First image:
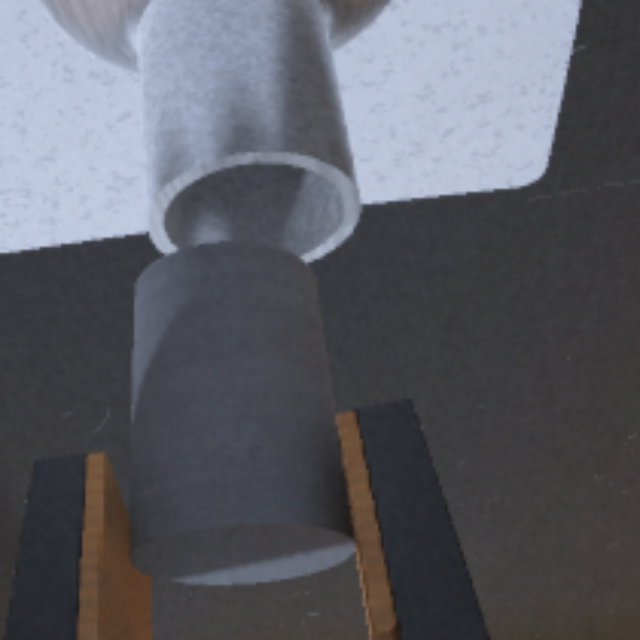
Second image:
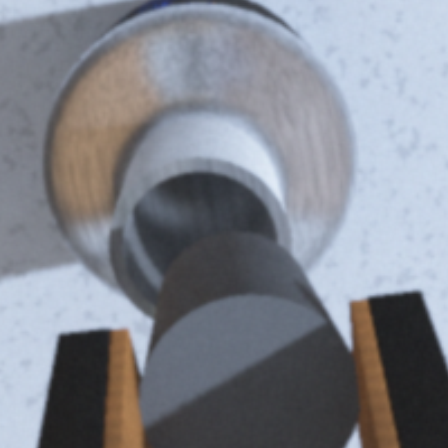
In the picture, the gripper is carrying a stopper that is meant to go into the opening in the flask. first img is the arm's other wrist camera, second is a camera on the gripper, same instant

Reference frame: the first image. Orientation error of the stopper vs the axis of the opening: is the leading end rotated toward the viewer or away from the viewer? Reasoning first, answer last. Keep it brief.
Leading end at [225, 288]
30 mm back along its center line: [239, 513]
If it were straight, that would be at [245, 510]
The difference has a component of 2.3 px away from the viewer
At about 2.81 px/mm, that's 2.3 / 2.81 = 0.8 mm
Its tail end leans asin(0.8 / 30) = 2° that way, so its leading end points toward the viewer
Final answer: Toward

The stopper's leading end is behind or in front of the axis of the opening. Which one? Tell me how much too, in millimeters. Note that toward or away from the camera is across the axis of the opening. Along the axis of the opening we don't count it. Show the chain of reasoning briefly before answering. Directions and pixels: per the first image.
The first image: leading end at [225, 288], opening at [254, 218]
The second image: leading end at [234, 305], opening at [200, 247]
Let g be the gap along the axis, d the offset away from the first image's camera, and s the offset to the right in the first image
s ≈ -4.9 mm
In the first image it looks 8.5 mm out along the axis: 0.82 g + 0.57 d + 0.01 s = 8.5
In the second image it looks 8.7 mm out along the axis: 0.29 g - 0.95 d + 0.07 s = 8.7
Solving: g = 14.1 mm, d = -5.2 mm
Final answer: 5.2 mm in front

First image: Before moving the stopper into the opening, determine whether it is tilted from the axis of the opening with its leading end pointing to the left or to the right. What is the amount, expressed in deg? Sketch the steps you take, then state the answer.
Leading end at [225, 288]
30 mm back along its center line: [239, 513]
If it were straight, that would be at [245, 510]
The difference has a component of 6.6 px to the left
At about 8.58 px/mm, that's 6.6 / 8.58 = 0.8 mm
Its tail end leans asin(0.8 / 30) = 2° that way, so its leading end points to the right
Final answer: 2 degrees right
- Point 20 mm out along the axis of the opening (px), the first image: [269, 345]
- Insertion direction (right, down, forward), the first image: [-0.07, -0.89, 0.44]
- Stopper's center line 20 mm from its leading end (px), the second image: [242, 353]
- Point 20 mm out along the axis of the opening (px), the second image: [200, 287]
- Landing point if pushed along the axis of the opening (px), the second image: [232, 276]
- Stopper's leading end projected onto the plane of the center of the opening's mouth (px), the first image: [216, 200]

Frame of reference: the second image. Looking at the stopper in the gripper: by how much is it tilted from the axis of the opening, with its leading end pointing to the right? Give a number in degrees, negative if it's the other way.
-1
